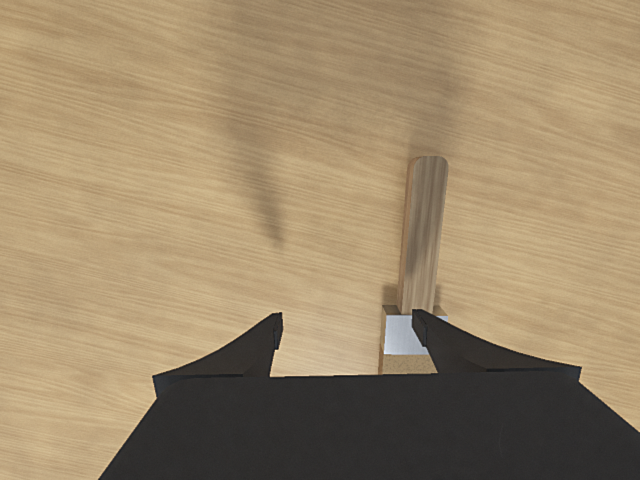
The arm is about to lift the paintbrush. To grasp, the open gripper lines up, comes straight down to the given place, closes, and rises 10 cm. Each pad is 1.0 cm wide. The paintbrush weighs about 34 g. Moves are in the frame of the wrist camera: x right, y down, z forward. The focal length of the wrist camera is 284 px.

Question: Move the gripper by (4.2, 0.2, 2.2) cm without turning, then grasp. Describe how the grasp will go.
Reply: It's held firmly, and lifts cleanly.
